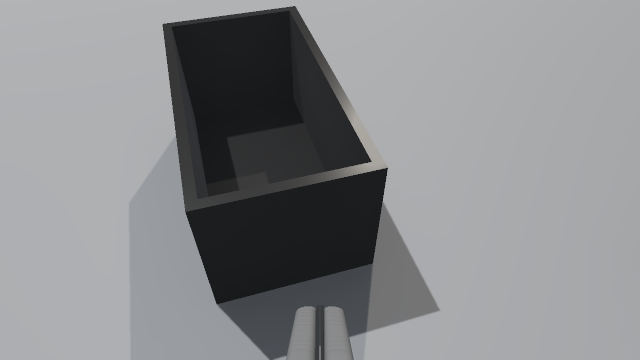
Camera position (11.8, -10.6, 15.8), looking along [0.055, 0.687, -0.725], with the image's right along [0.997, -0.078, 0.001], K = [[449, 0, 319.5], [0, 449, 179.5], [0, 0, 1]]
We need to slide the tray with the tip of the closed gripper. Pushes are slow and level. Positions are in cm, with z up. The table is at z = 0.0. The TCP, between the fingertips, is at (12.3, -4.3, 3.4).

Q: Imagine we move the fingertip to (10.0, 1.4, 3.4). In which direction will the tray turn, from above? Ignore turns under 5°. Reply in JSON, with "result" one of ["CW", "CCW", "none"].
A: {"result": "CW"}

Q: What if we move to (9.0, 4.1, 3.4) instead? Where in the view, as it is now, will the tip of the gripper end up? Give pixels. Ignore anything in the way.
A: (227, 134)
